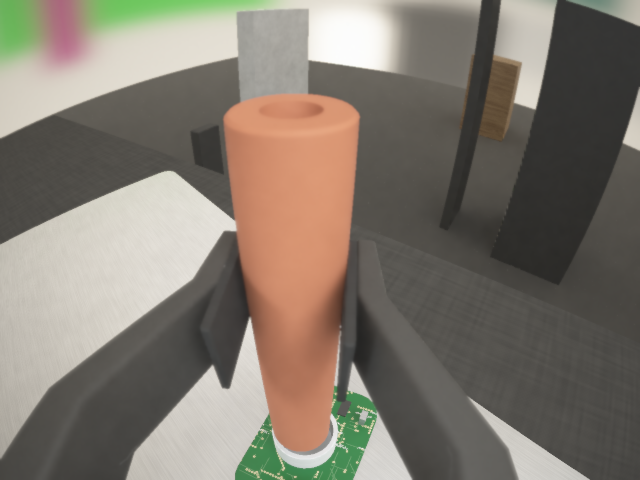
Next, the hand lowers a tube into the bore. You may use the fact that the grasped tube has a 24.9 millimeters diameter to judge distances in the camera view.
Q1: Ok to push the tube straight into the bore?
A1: No. Move the tube 1.7 mm right and 0.8 mm to the near side. Then slide it straight in.
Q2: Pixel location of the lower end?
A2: (301, 426)
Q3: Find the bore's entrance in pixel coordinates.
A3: (304, 429)
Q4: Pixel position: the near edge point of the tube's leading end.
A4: (302, 451)
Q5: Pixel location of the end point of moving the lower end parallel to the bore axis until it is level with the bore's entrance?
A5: (301, 428)
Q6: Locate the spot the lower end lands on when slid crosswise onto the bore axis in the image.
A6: (304, 427)
